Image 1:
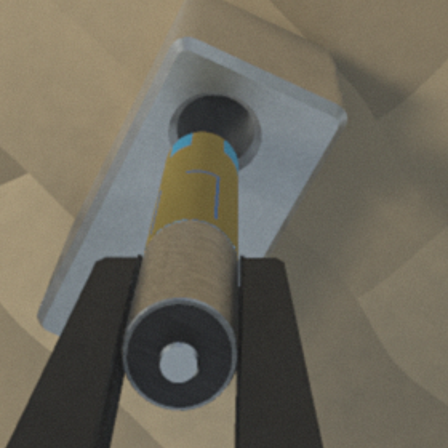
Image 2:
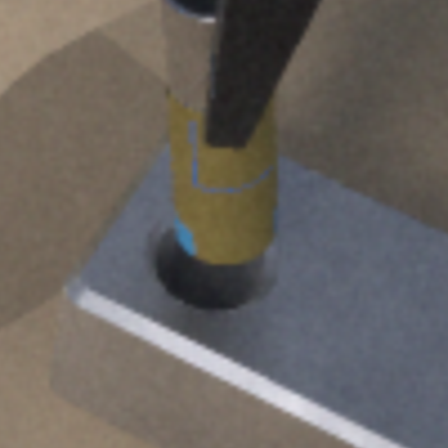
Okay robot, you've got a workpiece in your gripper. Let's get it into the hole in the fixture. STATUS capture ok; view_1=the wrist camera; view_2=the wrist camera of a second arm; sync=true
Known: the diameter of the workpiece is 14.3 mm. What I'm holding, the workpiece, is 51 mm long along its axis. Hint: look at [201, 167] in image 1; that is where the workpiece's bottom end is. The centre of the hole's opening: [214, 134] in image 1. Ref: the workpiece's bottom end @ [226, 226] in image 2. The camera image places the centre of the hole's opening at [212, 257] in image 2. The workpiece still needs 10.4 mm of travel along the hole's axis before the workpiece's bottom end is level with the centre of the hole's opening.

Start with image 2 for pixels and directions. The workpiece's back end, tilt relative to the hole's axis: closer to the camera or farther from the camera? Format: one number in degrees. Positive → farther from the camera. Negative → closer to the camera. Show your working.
If it were straight, the workpiece would be seen about 37° from end-on
It's seen about 38° from end-on
Its back end leans 38 - 37 = 1° farther from the camera, so its leading end points closer to the camera
Answer: 1
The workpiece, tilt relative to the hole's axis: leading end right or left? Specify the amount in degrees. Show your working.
Leading end at [226, 226]
10 mm back along its center line: [224, 181]
If it were straight, that would be at [237, 183]
The difference has a component of 13.0 px left
At about 7.35 px/mm, that's 13.0 / 7.35 = 1.8 mm
Its back end leans asin(1.8 / 10) = 10° that way, so its leading end points right
Answer: right, 10°
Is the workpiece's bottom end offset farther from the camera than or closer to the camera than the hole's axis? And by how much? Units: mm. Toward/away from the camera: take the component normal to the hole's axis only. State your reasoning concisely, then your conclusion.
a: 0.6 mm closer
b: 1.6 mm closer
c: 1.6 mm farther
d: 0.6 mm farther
Image 2: leading end at [226, 226], hole at [212, 257]
Image 1: leading end at [201, 167], hole at [214, 134]
Let g be the gap along the axis, d the offset away from image 2's camera, and s the offset to the right in image 2
s ≈ 0.8 mm
In image 2 it looks 4.8 mm out along the axis: 0.59 g + 0.81 d = 4.8
In image 1 it looks -1.7 mm across the axis (right is positive): 1.0 d - 0.08 s = -1.7
Solving: g = 10.4 mm, d = -1.6 mm
Answer: b
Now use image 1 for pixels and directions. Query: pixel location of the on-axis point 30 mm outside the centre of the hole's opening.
[201, 238]
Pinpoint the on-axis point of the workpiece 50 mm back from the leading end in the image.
[179, 356]
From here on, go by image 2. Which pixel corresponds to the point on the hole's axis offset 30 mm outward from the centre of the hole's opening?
[244, 130]
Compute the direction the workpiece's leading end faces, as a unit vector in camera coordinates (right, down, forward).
[0.14, 0.62, 0.77]
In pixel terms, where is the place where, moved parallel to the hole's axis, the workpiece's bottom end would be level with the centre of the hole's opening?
[215, 268]
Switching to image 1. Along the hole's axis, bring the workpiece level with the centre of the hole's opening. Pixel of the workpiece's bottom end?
[206, 136]
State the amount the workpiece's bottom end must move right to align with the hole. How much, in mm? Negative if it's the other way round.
1.7
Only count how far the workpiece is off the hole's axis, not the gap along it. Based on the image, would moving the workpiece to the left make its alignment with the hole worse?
Yes
